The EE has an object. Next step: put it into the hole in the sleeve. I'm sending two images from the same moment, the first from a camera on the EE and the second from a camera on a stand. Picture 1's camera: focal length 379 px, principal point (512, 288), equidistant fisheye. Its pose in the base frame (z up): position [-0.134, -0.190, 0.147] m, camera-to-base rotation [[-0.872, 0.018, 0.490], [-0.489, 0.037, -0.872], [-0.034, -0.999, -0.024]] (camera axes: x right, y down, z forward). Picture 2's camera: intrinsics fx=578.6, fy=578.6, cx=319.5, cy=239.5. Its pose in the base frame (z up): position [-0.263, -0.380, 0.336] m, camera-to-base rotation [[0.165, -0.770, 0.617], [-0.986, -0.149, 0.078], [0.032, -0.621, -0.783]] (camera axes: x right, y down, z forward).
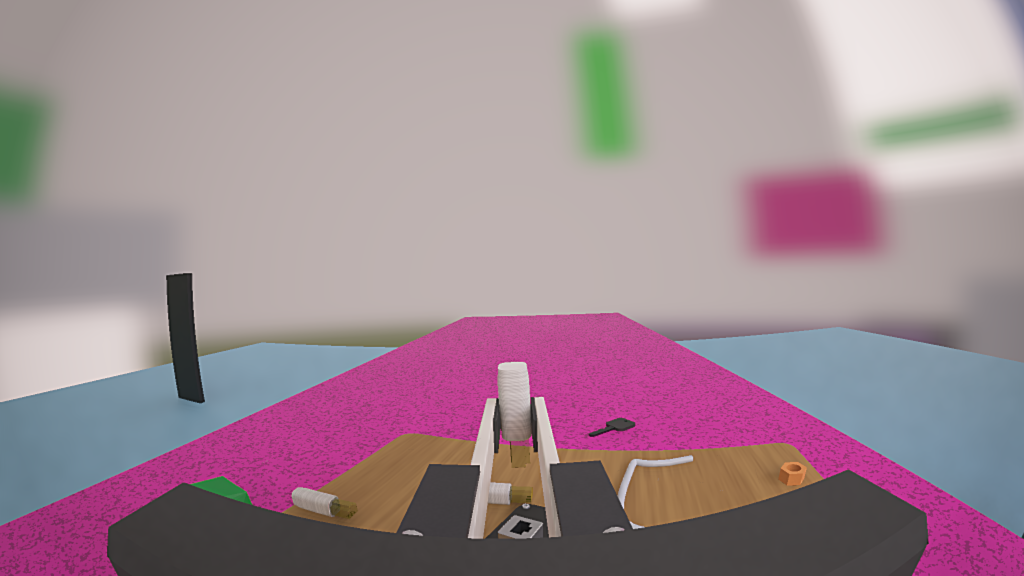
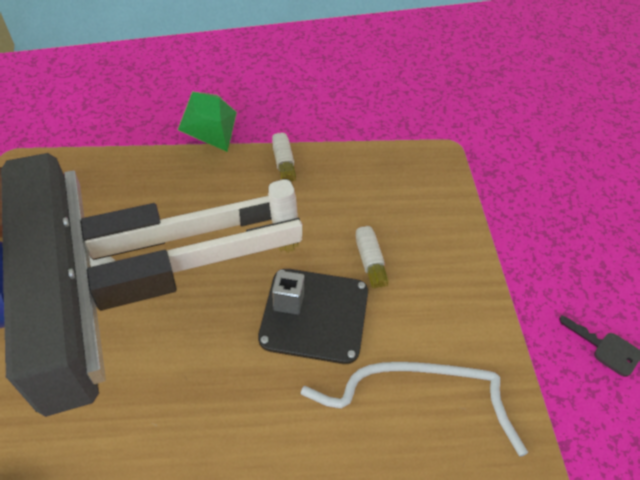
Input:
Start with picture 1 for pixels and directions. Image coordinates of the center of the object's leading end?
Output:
(518, 461)

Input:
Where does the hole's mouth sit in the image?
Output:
(520, 527)

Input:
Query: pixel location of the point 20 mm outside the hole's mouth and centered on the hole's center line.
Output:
(519, 496)

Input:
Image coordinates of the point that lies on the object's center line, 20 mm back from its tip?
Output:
(516, 425)

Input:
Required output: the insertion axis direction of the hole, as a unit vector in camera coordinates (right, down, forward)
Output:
[0.03, 1.00, 0.02]

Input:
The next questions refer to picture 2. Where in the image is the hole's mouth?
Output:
(288, 283)

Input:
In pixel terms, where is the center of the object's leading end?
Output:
(287, 245)

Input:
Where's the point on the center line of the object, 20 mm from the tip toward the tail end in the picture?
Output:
(285, 223)

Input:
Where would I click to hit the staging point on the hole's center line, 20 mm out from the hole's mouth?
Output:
(288, 265)

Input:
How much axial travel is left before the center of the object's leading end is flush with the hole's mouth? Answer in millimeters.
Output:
41 mm

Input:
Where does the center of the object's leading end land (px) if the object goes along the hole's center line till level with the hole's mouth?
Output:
(288, 283)

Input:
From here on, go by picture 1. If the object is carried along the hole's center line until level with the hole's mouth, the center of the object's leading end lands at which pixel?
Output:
(520, 527)

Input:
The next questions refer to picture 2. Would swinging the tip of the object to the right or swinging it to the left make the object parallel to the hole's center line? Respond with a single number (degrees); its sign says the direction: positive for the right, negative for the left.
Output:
-3.4

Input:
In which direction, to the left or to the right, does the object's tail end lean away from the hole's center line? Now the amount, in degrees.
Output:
3.4° left

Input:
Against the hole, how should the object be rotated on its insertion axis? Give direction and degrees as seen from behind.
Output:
Clockwise 28.8°

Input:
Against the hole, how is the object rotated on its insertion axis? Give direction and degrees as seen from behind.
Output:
Anticlockwise 28.8°
